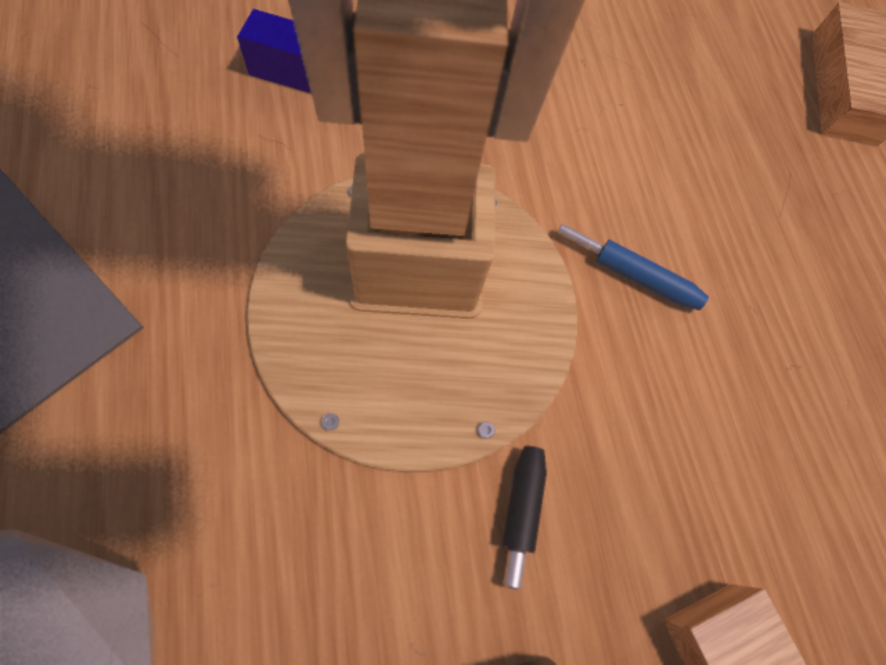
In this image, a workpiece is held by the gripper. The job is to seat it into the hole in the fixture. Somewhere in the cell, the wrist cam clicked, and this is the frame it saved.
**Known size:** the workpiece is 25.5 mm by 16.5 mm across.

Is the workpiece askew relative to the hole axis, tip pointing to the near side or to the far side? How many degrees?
0°
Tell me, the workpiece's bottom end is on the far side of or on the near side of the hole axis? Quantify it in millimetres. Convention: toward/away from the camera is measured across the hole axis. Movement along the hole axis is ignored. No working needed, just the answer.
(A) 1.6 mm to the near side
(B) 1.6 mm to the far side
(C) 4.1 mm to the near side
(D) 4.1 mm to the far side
C
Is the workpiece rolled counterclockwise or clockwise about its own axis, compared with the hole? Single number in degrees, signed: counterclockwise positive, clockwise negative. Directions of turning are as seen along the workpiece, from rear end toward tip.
0
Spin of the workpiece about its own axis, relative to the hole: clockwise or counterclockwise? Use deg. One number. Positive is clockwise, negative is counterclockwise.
0
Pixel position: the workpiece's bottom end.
[419, 206]
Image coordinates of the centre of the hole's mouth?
[423, 204]
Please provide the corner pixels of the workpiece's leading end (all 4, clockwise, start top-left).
[375, 177], [465, 186], [464, 236], [370, 228]
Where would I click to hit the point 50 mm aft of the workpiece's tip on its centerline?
[429, 56]
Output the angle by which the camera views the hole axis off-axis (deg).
34°
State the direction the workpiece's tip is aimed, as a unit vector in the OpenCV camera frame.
[-0.09, 0.33, 0.94]
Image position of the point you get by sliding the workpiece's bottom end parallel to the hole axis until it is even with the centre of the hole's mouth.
[418, 216]
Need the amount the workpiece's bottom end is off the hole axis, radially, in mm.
4.2 mm
